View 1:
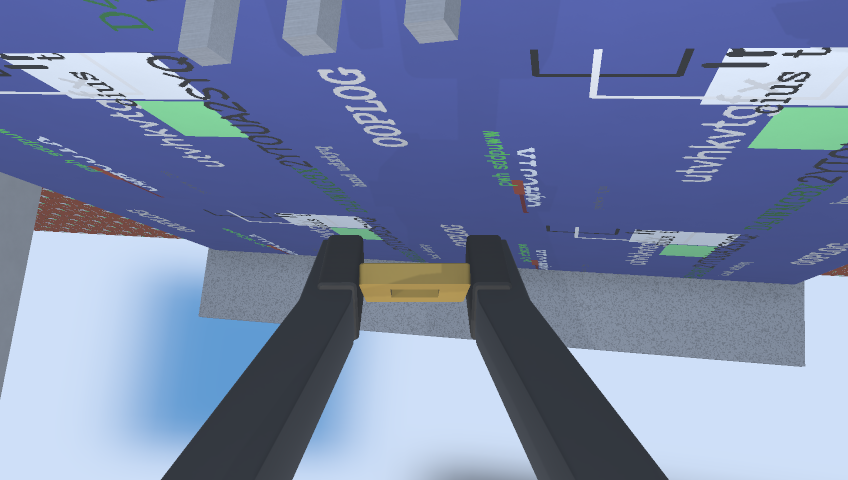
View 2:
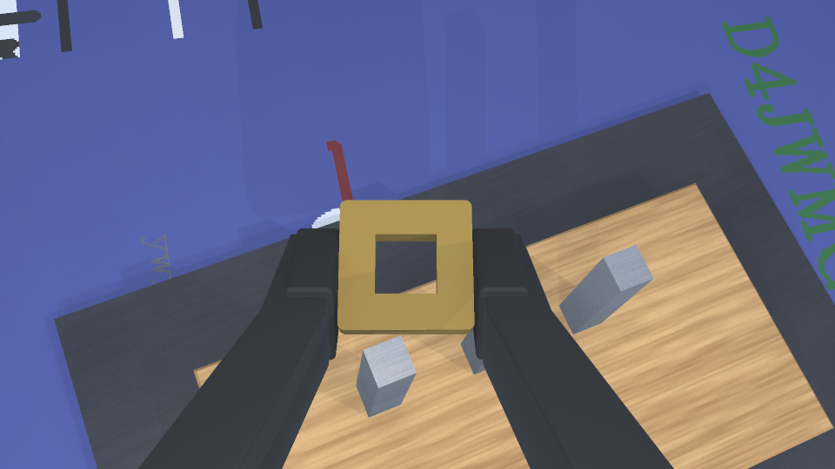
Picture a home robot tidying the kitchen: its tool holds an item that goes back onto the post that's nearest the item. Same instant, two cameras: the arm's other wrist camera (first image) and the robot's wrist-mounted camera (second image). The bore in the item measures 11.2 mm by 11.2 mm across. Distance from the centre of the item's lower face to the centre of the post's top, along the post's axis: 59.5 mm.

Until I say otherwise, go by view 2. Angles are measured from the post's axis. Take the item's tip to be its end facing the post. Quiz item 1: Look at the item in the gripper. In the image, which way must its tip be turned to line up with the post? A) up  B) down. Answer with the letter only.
B
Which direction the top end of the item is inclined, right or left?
It is inclined to the left.
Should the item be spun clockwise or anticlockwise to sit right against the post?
anticlockwise
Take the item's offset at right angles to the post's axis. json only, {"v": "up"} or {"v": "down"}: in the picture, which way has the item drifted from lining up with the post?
{"v": "up"}
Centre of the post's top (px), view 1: [431, 32]
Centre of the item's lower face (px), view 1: [414, 273]
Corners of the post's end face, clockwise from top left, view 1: [403, 23], [443, 19], [457, 39], [419, 43]
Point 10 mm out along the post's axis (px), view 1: [427, 70]
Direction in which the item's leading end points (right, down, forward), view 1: [0.00, -0.97, 0.25]
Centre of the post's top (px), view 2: [389, 361]
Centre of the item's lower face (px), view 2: [405, 270]
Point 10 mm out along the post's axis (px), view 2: [392, 352]
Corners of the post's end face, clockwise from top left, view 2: [362, 350], [400, 335], [416, 372], [378, 388]
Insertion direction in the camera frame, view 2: [-0.10, 0.36, 0.93]
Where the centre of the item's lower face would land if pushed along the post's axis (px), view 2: [384, 345]
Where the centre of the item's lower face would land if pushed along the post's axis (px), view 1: [436, 40]
